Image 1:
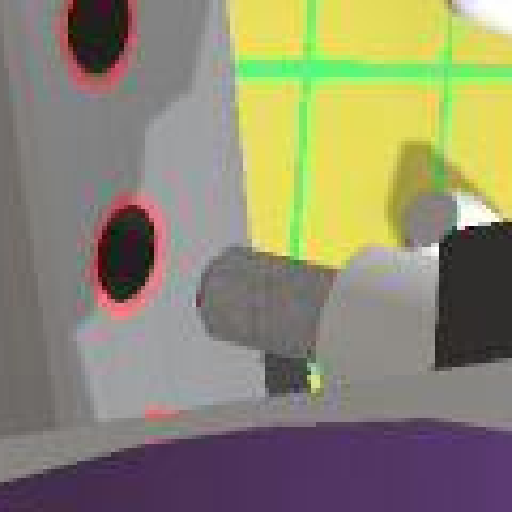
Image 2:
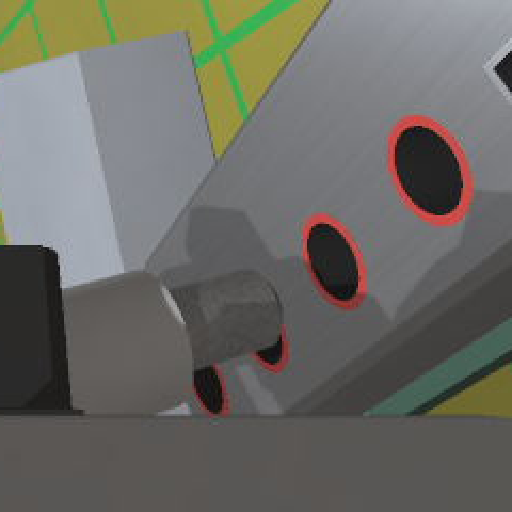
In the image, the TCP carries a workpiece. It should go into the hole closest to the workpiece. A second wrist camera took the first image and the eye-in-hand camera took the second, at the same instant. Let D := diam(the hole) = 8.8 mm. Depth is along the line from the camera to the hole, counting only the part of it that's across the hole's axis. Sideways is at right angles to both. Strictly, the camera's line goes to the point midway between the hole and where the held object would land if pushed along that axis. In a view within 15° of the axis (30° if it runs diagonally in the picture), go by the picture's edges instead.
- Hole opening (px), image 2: (332,261)
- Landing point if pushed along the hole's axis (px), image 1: (110,273)
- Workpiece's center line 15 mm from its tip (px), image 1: (369,326)
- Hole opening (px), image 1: (126,253)
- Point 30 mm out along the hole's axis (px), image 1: (426,297)
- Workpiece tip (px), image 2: (264,304)

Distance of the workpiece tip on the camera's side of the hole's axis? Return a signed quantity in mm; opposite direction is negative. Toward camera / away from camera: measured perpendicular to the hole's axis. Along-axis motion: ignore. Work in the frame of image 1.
1.9

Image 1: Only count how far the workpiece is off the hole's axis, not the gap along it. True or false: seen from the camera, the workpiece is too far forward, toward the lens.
True
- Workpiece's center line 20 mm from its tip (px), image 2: (102,352)
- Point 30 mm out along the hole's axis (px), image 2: (93,333)

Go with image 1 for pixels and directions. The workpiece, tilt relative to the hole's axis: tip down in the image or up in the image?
Up

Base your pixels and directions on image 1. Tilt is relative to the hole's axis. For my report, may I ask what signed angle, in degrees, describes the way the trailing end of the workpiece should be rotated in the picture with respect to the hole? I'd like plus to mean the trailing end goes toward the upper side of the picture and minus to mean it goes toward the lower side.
+4°
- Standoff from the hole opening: 10.9 mm
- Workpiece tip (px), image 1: (215,289)
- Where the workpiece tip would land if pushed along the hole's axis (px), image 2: (347,279)
